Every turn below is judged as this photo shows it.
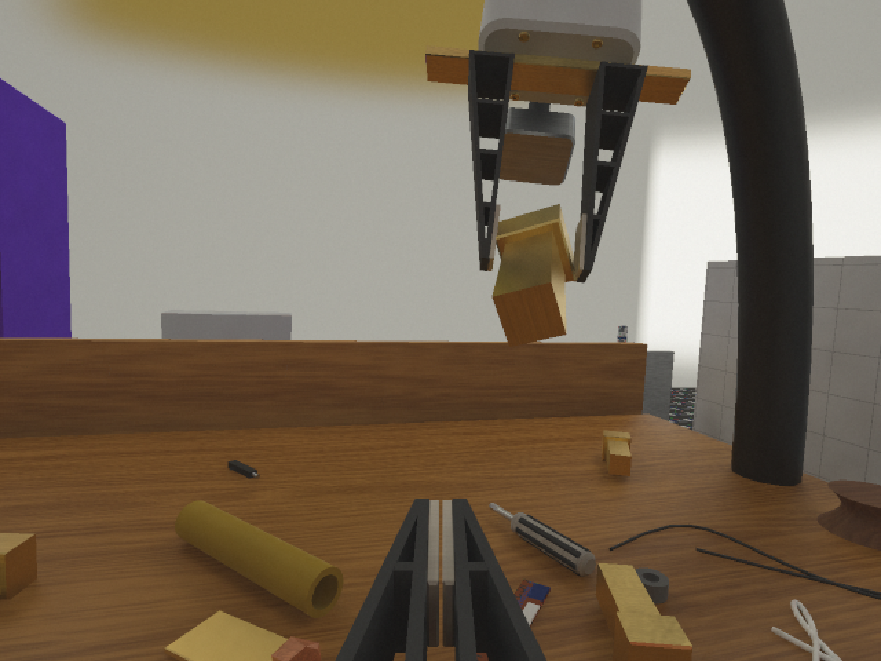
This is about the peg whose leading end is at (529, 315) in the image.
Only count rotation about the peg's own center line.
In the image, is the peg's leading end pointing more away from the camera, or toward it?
Toward
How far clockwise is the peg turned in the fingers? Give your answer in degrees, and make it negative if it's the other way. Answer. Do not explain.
-25.0
